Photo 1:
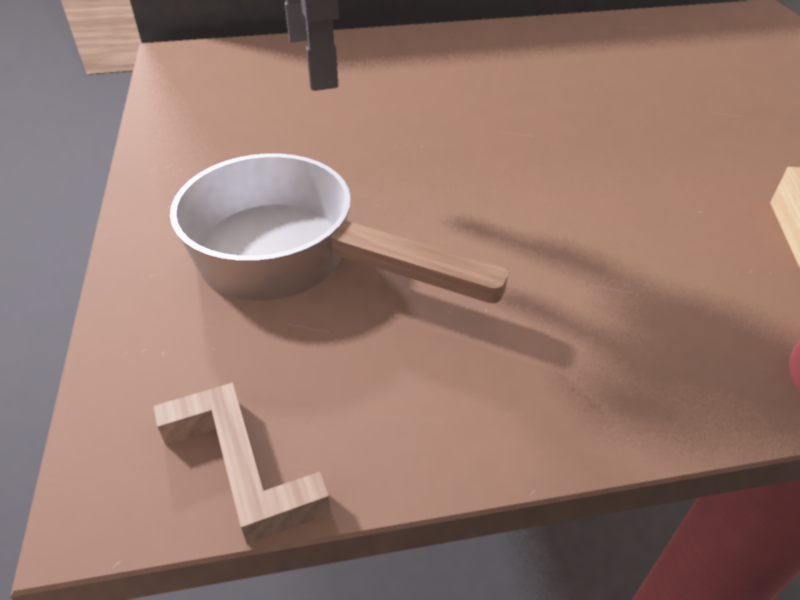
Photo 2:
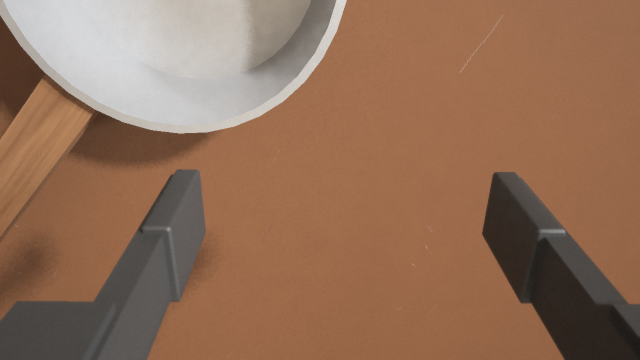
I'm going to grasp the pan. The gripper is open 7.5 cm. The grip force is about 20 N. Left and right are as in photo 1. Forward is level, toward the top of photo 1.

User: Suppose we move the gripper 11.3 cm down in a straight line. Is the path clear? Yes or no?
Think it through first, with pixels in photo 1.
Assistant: Path of the gripper's tip: [312, 62] to [324, 190]
Height above the table: 11.6 cm to 0.3 cm
After 7.2 cm, a finger hits the pan at [337, 173].
Answer: No
